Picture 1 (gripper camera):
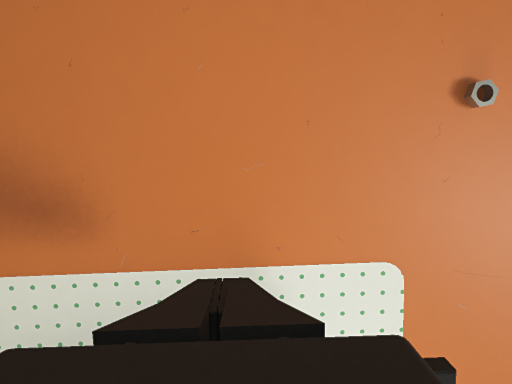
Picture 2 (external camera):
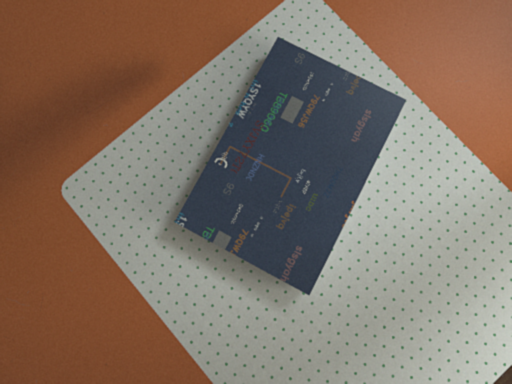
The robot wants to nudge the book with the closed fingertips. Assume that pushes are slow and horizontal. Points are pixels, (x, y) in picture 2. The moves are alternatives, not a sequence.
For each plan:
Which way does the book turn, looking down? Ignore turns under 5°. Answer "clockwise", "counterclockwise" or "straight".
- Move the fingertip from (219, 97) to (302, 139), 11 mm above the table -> clockwise
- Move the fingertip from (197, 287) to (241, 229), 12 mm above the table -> straight
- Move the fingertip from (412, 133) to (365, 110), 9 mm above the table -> counterclockwise
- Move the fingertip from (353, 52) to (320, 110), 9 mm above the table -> straight
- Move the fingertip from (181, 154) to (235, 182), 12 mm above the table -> counterclockwise
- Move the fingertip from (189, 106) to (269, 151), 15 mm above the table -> straight
